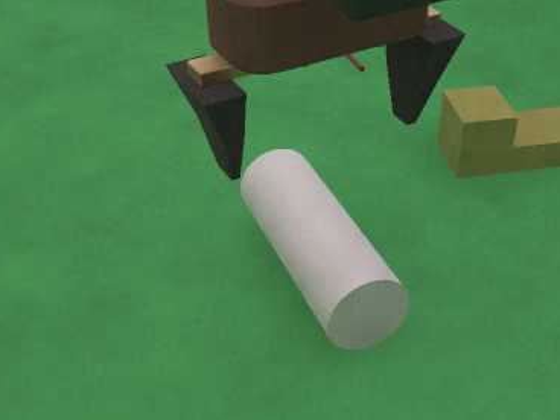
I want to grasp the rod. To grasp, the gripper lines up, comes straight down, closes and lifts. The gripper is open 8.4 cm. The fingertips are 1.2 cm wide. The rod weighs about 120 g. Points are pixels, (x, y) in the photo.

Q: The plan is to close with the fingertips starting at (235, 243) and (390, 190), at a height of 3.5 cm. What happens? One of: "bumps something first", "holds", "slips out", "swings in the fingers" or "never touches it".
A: slips out
